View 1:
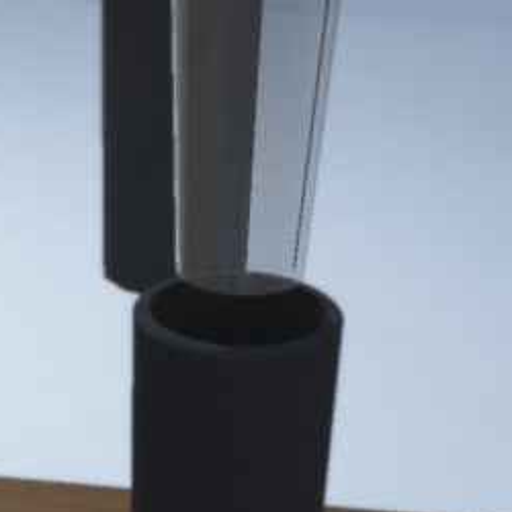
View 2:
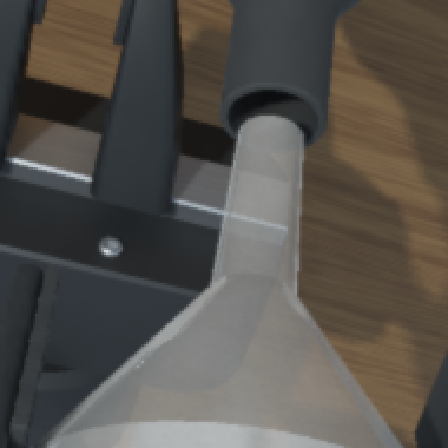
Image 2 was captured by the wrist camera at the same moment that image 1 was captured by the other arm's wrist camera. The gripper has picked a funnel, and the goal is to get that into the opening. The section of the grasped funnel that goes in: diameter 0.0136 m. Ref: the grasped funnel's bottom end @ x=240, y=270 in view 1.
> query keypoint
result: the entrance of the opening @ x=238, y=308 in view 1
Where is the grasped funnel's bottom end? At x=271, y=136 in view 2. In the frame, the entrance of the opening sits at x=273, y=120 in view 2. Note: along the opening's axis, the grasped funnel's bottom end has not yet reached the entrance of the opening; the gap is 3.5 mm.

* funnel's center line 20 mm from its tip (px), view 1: x=254, y=23
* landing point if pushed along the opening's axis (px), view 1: x=238, y=308
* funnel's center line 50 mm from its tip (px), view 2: x=241, y=397
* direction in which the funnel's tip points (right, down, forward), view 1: [-0.03, 0.84, 0.55]
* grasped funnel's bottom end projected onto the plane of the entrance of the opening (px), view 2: x=273, y=120
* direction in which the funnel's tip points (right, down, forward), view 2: [0.09, -0.87, 0.49]
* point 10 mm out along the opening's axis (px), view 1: x=244, y=195
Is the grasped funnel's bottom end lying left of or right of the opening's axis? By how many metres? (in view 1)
0.0000 m
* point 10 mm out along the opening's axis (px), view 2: x=267, y=167
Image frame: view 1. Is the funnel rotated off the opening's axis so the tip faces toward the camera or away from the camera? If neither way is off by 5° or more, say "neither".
neither
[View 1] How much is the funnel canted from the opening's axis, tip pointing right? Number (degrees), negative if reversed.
0
